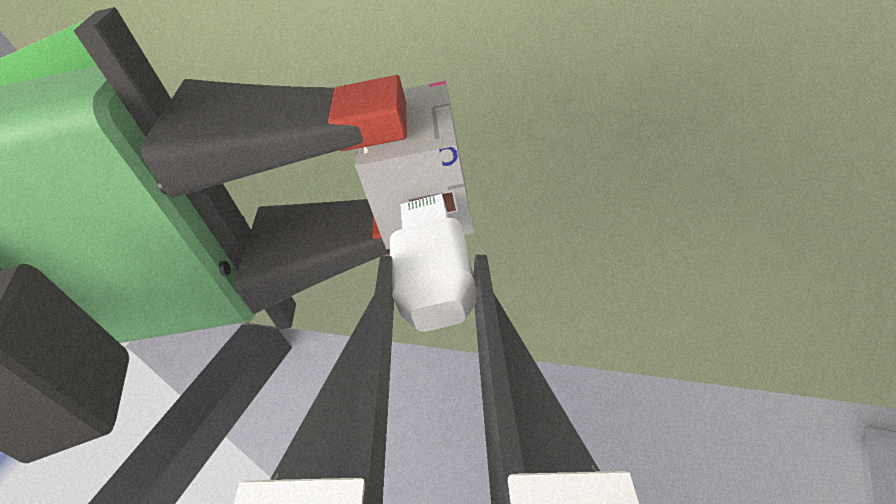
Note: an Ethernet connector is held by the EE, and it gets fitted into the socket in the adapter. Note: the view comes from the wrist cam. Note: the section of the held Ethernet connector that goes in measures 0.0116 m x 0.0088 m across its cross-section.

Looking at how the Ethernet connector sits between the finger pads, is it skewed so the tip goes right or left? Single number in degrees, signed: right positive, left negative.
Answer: -5
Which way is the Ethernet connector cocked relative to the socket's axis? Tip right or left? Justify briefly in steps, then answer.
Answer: Tip at [424, 208]
30 mm back along its center line: [433, 281]
If it were straight, that would be at [429, 288]
The difference has a component of 4.7 px right
At about 4.26 px/mm, that's 4.7 / 4.26 = 1.1 mm
Its tail end leans asin(1.1 / 30) = 2° that way, so its tip points left
Final answer: left
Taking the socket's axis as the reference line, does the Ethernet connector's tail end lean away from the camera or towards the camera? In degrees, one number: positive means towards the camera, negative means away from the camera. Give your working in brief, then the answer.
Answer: If it were straight, the Ethernet connector would be seen about 39° from end-on
It's seen about 35° from end-on
Its tail end leans 39 - 35 = 4° towards the camera, so its tip points away from the camera
Final answer: 4
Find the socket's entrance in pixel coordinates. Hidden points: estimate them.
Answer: [433, 205]
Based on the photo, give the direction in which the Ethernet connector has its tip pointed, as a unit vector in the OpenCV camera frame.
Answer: [-0.11, -0.64, 0.76]
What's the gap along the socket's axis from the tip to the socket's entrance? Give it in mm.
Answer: 1.8 mm
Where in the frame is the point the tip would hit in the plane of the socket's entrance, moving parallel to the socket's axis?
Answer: [423, 204]
